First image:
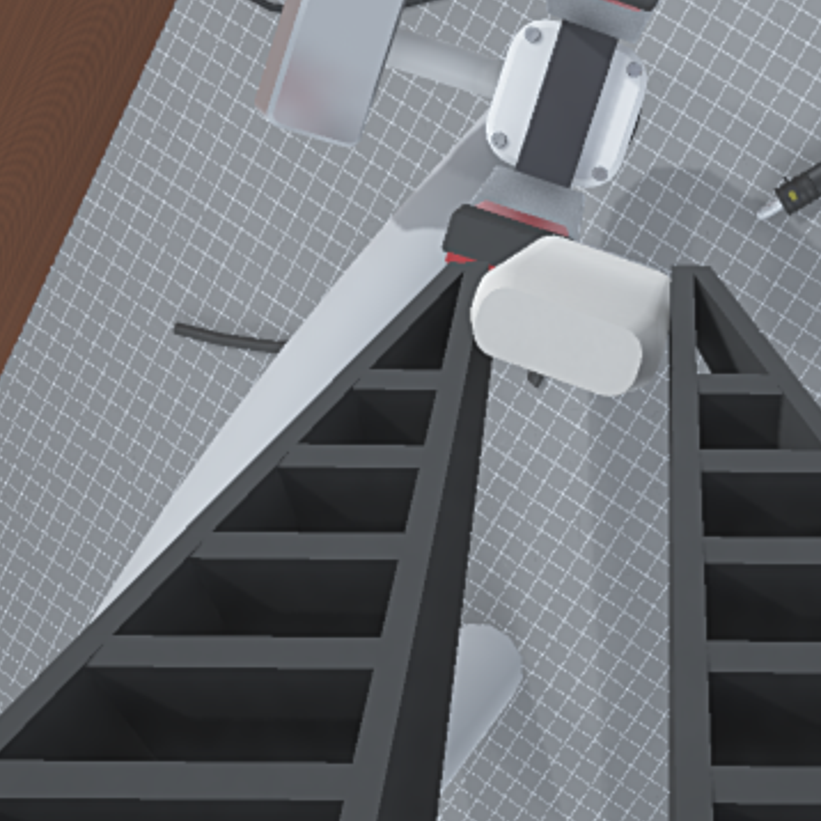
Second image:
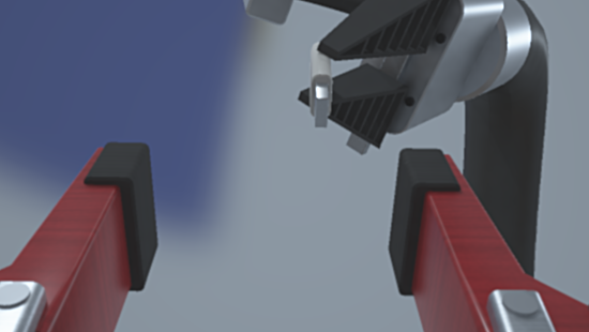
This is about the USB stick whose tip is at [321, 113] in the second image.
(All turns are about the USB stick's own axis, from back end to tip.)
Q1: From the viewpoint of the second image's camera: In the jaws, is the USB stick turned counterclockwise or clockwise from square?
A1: Counterclockwise
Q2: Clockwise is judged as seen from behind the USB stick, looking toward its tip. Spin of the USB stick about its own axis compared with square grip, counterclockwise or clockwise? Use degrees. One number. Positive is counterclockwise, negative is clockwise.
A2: -18
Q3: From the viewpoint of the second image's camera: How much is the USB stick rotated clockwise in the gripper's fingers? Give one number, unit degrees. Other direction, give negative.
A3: -18
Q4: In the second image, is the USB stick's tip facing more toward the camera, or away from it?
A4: Toward
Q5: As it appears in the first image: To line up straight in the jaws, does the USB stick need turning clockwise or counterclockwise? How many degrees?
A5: Counterclockwise, 18°
